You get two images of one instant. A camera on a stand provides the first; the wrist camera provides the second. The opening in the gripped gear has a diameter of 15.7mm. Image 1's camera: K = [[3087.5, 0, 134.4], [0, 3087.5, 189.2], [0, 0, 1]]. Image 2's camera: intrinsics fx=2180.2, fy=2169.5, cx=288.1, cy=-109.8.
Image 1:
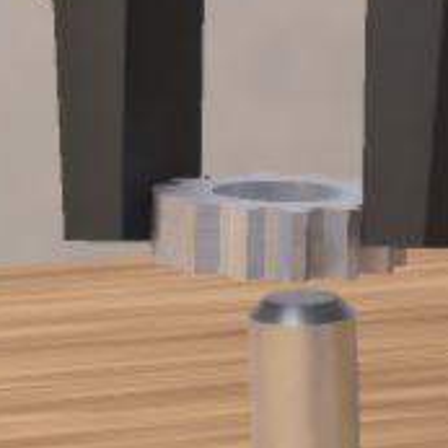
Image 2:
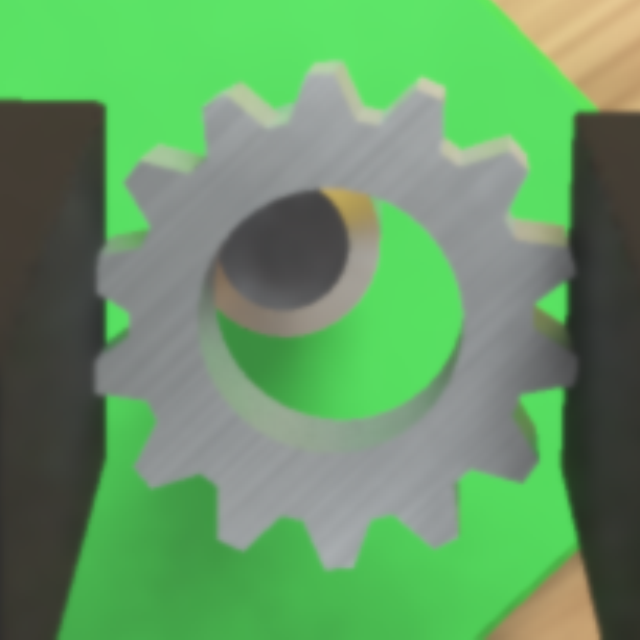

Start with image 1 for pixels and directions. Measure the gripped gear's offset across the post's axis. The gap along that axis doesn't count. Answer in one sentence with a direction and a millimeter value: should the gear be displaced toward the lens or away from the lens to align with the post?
It should be displaced 3.8 mm toward the lens.

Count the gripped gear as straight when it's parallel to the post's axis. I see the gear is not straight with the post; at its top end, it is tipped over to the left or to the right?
It is tipped to the right.
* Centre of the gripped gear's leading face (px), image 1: [278, 259]
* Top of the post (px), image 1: [301, 296]
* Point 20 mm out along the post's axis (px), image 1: [296, 124]
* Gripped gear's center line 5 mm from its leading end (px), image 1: [279, 217]
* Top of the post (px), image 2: [283, 244]
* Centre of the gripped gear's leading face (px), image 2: [338, 295]
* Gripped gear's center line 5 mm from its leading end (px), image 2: [333, 310]
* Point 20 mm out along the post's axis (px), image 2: [266, 291]
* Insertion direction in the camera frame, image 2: [0.04, 0.03, 1.00]
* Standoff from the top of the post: 3.7 mm
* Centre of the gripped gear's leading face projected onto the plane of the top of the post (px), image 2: [339, 286]
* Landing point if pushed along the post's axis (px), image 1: [279, 290]
